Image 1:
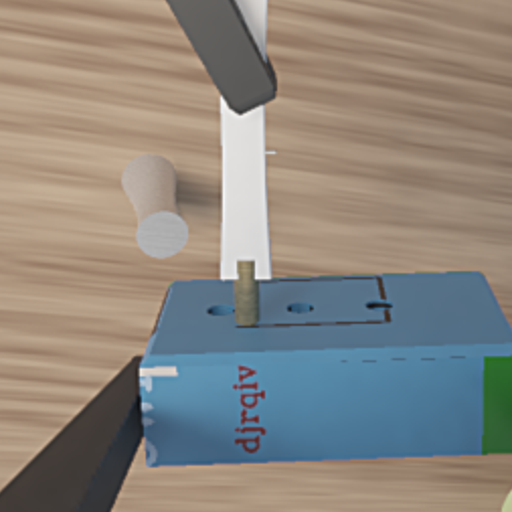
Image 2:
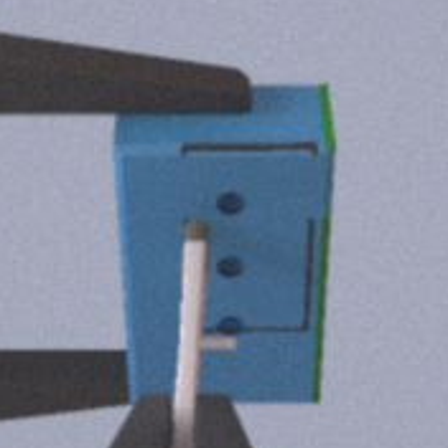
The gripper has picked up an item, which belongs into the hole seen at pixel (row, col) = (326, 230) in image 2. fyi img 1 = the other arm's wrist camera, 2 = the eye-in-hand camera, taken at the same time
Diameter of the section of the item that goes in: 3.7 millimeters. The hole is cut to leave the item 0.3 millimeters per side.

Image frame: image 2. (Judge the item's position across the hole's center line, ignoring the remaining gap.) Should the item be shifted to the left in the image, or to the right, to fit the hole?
It should be shifted to the right.
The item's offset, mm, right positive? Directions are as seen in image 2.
-4.8 mm
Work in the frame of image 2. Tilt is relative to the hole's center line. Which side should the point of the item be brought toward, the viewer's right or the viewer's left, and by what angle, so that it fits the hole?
The viewer's left, 2°
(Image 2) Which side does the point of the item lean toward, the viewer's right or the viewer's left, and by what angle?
The viewer's right, 2°
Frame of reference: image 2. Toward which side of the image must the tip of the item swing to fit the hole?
Left
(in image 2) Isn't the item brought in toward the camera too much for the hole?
Yes
